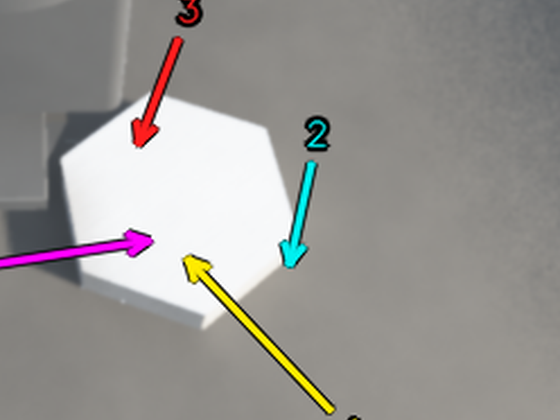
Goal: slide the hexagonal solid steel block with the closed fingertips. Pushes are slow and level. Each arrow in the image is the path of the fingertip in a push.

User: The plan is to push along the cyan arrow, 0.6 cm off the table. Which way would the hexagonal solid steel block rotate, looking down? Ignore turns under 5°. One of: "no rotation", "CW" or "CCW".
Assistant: CW
